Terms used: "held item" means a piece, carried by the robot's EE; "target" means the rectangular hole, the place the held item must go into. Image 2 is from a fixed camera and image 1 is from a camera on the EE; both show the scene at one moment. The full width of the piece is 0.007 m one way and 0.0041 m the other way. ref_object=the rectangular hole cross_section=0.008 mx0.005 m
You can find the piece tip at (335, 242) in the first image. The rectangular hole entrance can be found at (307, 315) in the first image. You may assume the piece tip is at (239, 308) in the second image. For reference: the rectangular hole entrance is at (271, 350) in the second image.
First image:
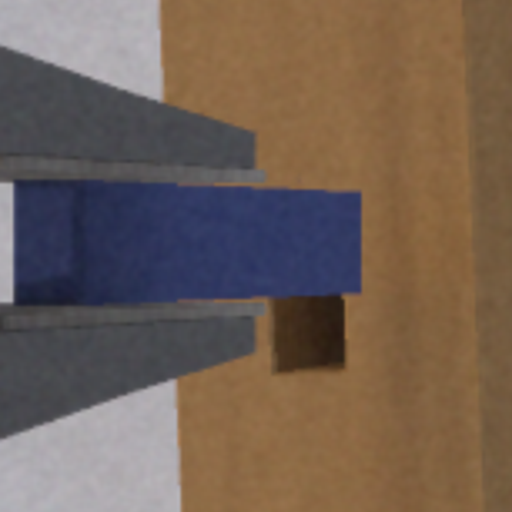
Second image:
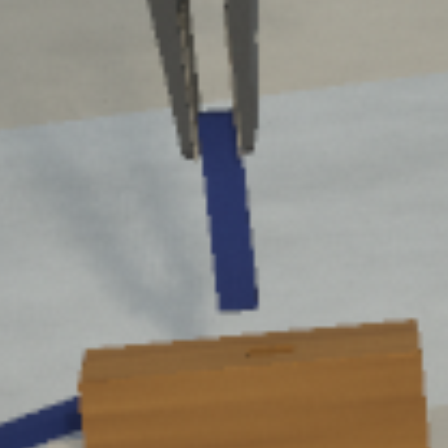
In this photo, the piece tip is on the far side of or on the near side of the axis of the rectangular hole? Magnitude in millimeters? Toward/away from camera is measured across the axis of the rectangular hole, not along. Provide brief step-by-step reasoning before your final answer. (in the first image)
The first image: tip at (335, 242), rectangular hole at (307, 315)
The second image: tip at (239, 308), rectangular hole at (271, 350)
Let g be the gap along the axis, d the offset away from the first image's camera, and s the offset downward in the first image
s ≈ -5.0 mm
In the first image it looks -2.2 mm out along the axis: 0.4 g + 0.92 d + 0.03 s = -2.2
In the second image it looks 7.9 mm out along the axis: 0.96 g - 0.27 d = 7.9
Solving: g = 6.8 mm, d = -5.2 mm
Answer: Near side, 5.2 mm
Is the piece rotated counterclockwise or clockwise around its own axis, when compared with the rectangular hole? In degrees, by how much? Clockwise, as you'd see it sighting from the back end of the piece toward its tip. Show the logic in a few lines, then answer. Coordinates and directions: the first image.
Across its tip, its midline runs from (335, 286) to (335, 198)
Matched to the rectangular hole, that would run from (336, 286) to (333, 198)
So it's rolled about 2° clockwise
Answer: Clockwise, 2°
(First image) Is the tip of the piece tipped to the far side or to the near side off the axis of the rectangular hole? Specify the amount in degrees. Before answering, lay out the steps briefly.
If it were straight, the piece would be seen about 23° from end-on
It's seen about 24° from end-on
Its back end leans 24 - 23 = 1° to the far side, so its tip points to the near side
Answer: Near side, 1°
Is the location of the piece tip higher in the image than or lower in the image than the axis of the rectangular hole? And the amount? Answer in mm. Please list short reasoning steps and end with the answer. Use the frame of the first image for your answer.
Tip at (335, 242), rectangular hole at (307, 315)
Gap along the axis ≈ 6.7 mm
Pushed straight in, it lands at (375, 241)
Its miss has a component of 69.6 px toward the top of the picture
Scale that way ≈ 13.9 px/mm
Offset = 69.6 / 13.9 = 5.0 mm
Answer: Higher, 5.0 mm
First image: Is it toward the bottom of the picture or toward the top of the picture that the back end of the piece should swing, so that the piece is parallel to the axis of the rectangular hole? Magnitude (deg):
Down, 1°
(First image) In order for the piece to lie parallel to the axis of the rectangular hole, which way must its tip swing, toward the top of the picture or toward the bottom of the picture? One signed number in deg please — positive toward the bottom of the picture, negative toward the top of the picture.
-1
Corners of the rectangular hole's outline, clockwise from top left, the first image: (269, 261), (340, 258), (345, 369), (274, 372)
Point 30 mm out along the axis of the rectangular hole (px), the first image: (88, 336)
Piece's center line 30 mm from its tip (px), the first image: (105, 242)
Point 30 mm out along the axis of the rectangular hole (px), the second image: (256, 186)
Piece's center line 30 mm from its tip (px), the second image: (221, 146)
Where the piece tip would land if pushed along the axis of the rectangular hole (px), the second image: (242, 345)
